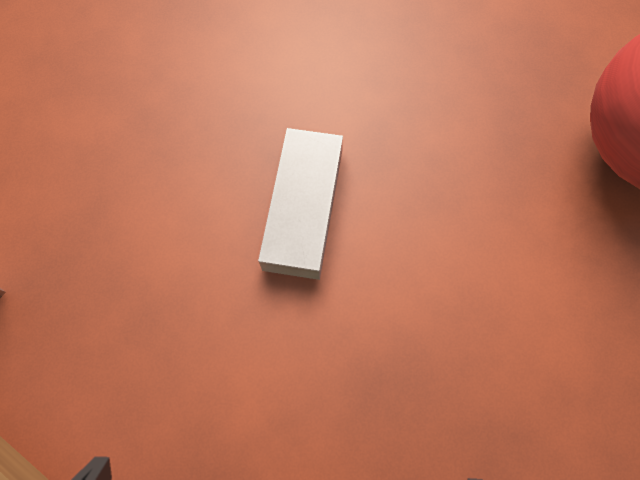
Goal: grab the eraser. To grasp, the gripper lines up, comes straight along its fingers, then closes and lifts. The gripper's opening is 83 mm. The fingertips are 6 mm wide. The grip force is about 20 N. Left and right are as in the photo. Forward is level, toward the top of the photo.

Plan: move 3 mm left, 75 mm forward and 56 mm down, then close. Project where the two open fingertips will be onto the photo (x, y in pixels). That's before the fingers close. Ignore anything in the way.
(183, 246) and (405, 256)

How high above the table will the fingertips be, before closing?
22 mm

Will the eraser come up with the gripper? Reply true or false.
false
